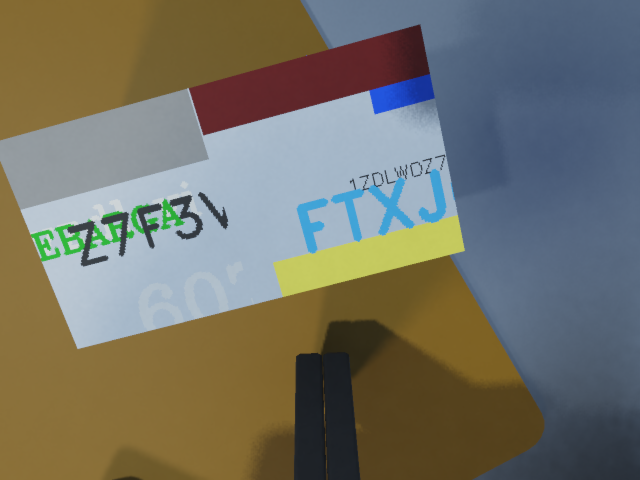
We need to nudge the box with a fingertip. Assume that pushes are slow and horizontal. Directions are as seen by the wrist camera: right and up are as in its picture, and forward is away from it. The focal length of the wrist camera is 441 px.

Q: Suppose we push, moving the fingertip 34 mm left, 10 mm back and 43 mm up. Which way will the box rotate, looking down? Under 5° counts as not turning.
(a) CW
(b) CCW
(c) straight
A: a

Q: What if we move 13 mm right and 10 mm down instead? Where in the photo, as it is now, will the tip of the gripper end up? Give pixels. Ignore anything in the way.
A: [373, 413]

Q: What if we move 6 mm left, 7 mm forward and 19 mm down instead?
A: [302, 436]

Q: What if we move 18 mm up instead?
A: [323, 307]
